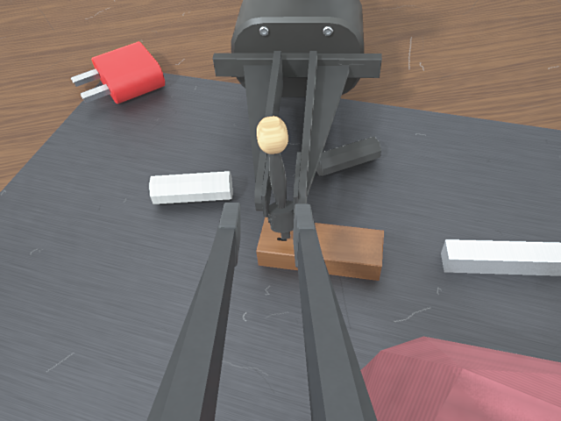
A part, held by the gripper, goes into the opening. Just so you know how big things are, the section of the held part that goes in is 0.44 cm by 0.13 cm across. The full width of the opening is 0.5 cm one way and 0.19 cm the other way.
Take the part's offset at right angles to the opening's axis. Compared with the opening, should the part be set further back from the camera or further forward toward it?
Further back
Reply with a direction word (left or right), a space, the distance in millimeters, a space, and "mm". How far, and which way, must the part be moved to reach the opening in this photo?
left 2.0 mm
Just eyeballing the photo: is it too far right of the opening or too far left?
It's too far right.
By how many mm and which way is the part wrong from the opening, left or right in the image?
2.0 mm right
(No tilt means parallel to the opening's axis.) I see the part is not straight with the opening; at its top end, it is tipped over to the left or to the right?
It is tipped to the left.
